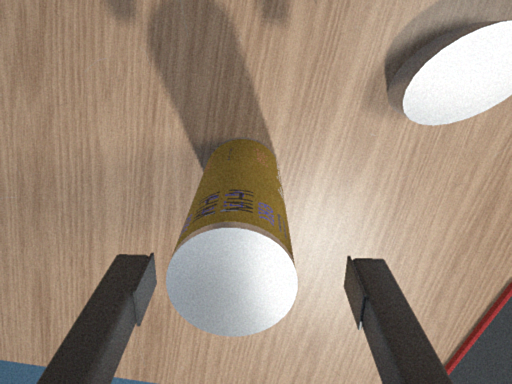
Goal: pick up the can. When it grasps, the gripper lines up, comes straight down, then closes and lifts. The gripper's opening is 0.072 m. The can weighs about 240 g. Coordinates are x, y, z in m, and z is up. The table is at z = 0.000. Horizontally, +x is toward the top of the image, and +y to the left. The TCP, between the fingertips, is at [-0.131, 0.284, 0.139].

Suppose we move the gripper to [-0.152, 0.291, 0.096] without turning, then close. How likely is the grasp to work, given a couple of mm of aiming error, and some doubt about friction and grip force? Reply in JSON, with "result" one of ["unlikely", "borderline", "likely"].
{"result": "likely"}

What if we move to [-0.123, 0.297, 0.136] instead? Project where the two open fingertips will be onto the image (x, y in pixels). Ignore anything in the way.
[120, 244] and [309, 247]

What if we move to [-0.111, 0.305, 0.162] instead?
[60, 253] and [295, 257]

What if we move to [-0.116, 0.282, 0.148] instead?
[149, 245] and [358, 248]

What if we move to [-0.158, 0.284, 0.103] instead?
[179, 273] and [325, 275]

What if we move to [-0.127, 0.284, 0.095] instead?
[177, 209] and [326, 211]

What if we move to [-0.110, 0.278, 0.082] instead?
[190, 166] and [335, 169]

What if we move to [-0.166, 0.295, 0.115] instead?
[150, 301] and [302, 304]

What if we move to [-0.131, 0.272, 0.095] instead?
[201, 216] and [350, 218]
